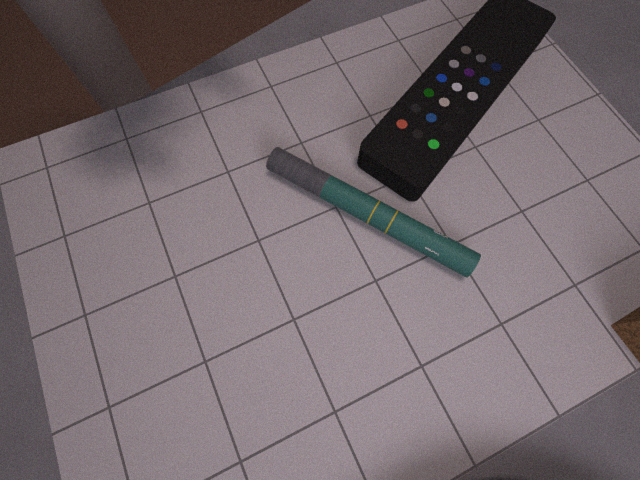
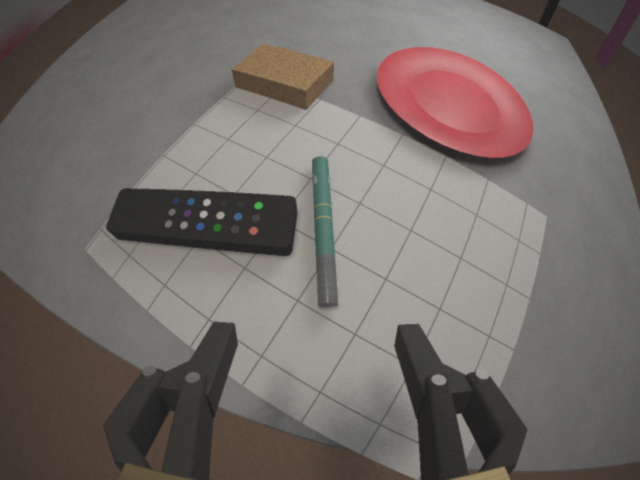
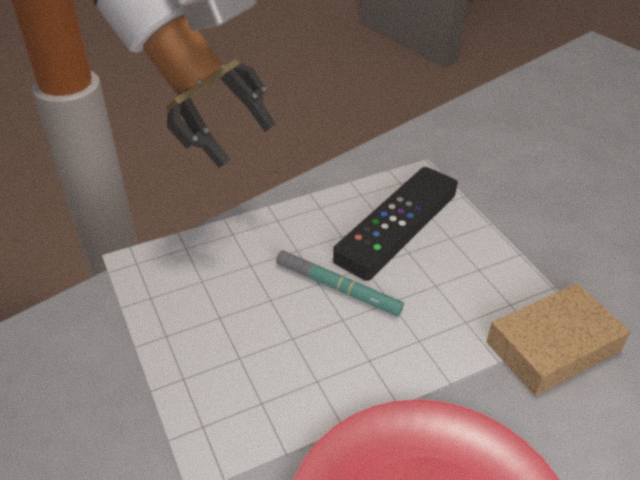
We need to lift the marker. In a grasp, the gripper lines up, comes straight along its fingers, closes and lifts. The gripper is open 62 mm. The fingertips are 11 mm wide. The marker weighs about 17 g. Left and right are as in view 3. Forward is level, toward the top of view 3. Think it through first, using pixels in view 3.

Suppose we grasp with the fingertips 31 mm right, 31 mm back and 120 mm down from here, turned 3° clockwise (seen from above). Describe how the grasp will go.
Open fingertips: (263, 274) and (300, 240)
Their height above the table: 9 mm
Way in: clear.
The fingers overlap it by 7 mm from their tips.
Width at the pads: 16 mm
Once gripped, the pads press on it head-on.
Weight: about 17 g
Center of mass: (337, 282)
The pads can hold that.
Answer: It's held firmly, and lifts cleanly.
